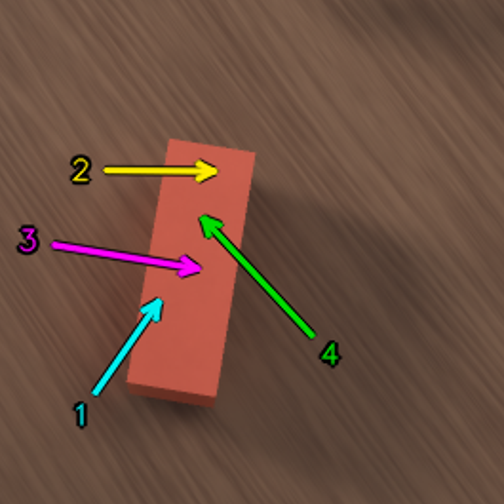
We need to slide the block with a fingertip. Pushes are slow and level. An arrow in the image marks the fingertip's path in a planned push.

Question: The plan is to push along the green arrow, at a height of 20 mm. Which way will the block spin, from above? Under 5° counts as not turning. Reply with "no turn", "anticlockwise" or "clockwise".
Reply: anticlockwise
